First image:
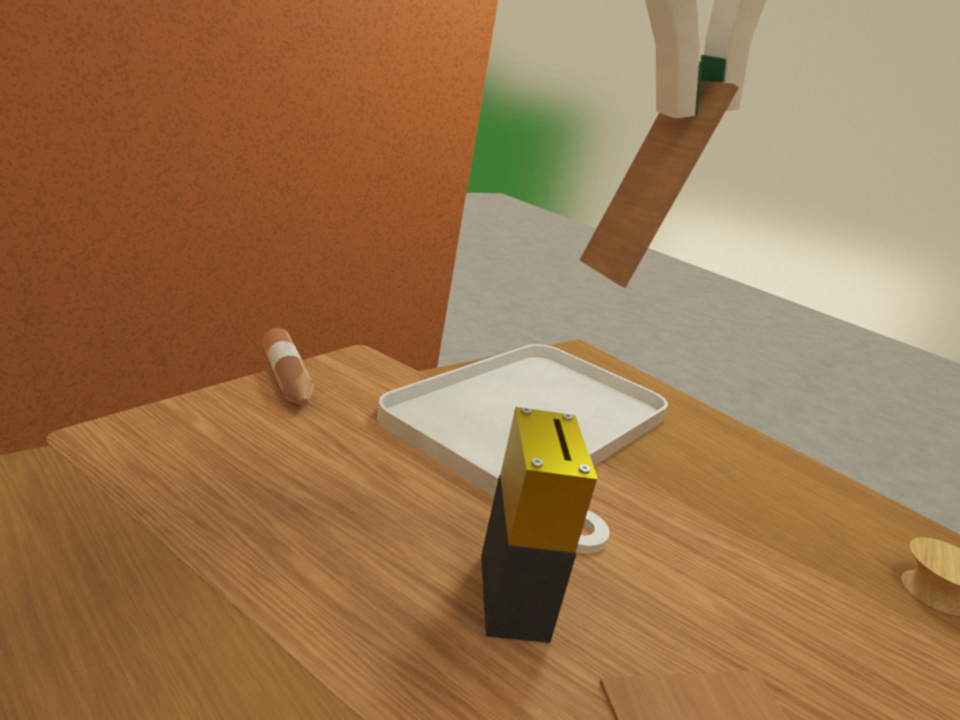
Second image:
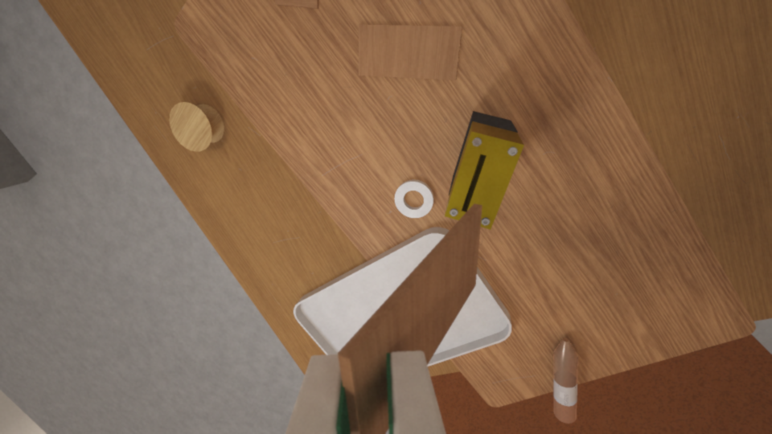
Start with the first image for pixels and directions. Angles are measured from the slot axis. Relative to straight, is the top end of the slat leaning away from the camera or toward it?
It leans 12 degrees away from the camera.
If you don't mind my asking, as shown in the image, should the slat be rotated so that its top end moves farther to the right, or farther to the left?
Its top end should move 15° farther to the left.
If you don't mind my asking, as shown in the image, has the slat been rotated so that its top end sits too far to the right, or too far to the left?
Its top end sits 15° too far to the right.
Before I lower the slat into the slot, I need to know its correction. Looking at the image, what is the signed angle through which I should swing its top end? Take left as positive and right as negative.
15°
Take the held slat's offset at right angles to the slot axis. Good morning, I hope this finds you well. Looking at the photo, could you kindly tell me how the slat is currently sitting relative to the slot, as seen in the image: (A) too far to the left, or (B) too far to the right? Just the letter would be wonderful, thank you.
A
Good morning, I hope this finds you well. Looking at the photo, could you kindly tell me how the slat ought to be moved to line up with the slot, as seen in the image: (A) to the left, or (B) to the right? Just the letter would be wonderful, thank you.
B
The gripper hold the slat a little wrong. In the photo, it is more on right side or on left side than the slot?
Left side
